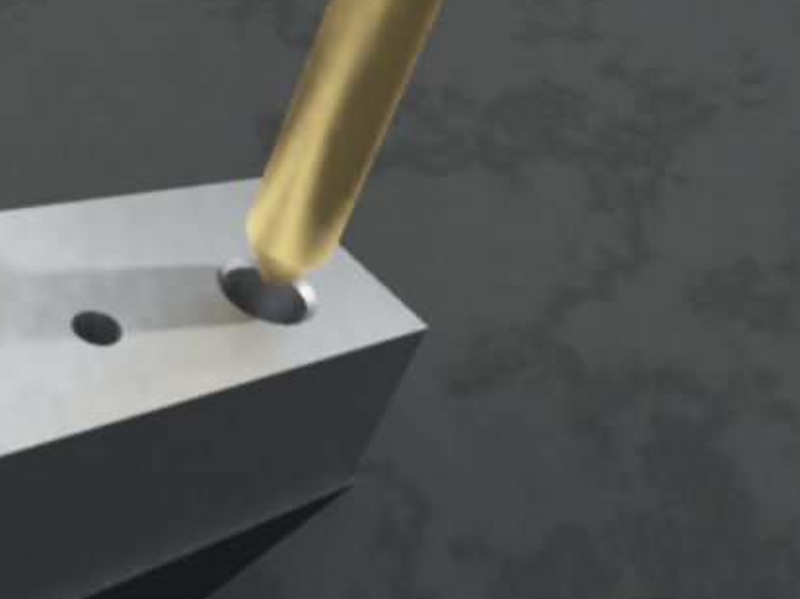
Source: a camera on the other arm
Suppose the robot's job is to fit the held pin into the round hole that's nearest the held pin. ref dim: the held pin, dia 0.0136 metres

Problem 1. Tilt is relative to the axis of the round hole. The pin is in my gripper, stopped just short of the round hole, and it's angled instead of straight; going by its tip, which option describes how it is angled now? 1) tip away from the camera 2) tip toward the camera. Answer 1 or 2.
1
